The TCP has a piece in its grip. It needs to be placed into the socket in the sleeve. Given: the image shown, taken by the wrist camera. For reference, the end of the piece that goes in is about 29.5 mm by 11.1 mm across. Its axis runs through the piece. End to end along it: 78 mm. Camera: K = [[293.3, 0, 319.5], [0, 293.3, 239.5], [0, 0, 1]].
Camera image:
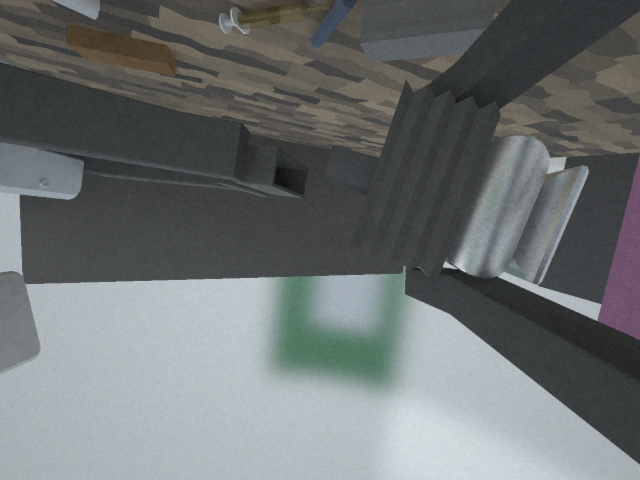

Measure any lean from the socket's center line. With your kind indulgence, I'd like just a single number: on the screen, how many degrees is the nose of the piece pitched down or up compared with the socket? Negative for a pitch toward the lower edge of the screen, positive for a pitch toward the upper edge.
+11°
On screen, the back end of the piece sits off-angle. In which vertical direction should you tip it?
Up
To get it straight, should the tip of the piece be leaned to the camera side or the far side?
Lean it 7° to the far side.
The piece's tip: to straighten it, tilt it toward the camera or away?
Away, by 7°.
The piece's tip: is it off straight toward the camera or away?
Toward, by 7°.
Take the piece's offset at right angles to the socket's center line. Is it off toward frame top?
Yes
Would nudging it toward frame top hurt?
Yes
